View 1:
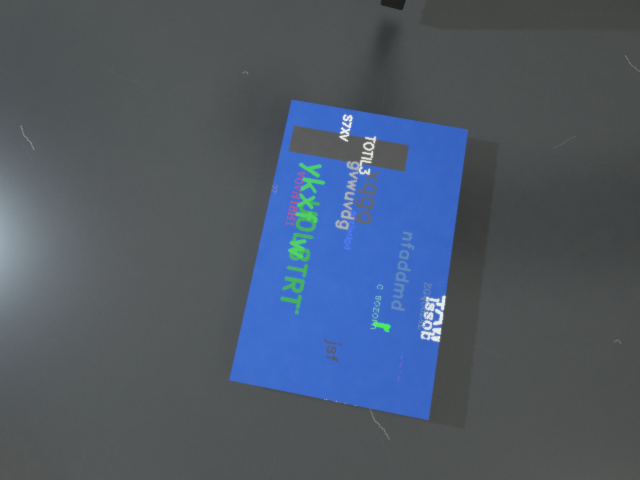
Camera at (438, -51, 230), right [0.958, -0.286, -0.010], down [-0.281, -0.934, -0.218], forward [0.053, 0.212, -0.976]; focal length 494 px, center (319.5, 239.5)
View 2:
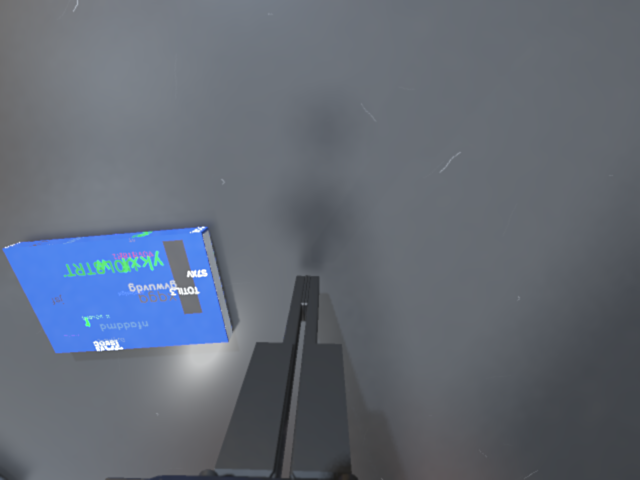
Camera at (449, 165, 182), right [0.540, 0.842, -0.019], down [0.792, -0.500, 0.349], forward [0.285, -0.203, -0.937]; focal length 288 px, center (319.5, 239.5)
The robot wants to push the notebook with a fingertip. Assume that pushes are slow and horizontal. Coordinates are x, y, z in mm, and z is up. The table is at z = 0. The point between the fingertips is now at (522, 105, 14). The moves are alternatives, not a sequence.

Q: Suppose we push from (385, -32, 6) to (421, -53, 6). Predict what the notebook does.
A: It slides, and turns counterclockwise by about 15° (seen from above).

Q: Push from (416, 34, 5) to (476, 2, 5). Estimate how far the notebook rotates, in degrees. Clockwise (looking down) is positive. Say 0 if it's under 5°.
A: 23

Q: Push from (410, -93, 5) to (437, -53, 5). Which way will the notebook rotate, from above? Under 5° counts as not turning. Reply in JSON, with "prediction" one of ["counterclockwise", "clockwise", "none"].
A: {"prediction": "none"}

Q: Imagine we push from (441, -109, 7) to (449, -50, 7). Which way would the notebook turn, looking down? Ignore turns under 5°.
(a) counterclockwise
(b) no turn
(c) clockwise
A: b
